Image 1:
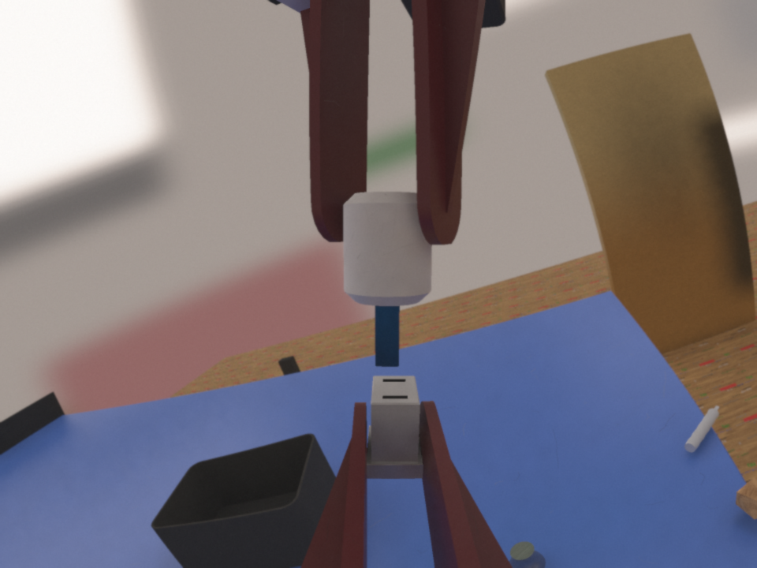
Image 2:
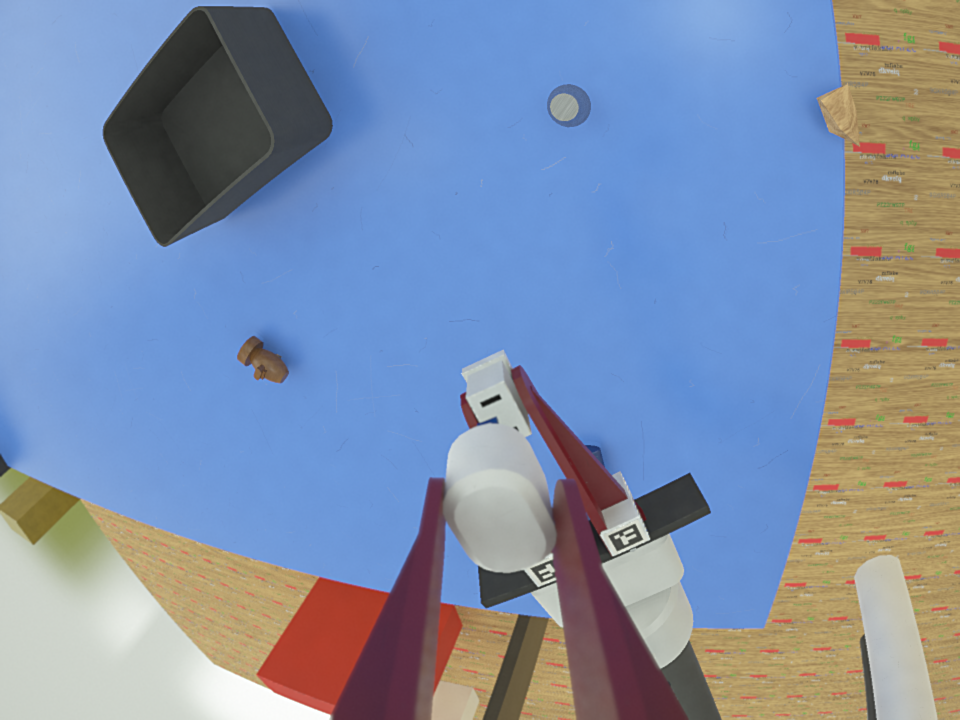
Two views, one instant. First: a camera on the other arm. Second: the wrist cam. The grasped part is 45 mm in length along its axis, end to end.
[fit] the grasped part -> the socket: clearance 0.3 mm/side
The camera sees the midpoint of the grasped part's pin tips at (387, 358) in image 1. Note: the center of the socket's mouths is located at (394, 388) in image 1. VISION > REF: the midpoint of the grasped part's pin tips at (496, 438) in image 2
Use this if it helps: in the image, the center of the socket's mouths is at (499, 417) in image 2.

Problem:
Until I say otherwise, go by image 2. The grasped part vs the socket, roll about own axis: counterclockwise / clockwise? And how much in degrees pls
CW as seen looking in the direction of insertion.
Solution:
2 degrees clockwise
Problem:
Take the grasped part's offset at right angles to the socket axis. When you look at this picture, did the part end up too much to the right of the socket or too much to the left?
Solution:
left
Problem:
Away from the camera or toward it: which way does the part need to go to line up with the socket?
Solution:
toward
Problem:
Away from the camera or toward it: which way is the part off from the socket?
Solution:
away
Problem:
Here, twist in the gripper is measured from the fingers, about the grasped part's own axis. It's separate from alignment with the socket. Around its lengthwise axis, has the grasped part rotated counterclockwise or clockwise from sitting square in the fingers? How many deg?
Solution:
26 degrees counterclockwise
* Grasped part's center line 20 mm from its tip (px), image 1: (388, 288)
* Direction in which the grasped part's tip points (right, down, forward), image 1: [0.00, 0.99, 0.15]
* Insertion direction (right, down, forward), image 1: [0.00, 0.99, 0.15]
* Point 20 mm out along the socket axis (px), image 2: (501, 448)
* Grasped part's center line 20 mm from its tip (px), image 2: (498, 473)
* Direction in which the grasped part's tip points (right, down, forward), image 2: [0.00, -0.35, 0.94]
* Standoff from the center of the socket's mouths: 9.7 mm
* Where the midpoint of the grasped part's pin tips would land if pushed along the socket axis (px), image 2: (495, 423)
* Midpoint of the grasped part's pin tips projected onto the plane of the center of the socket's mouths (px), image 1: (387, 390)
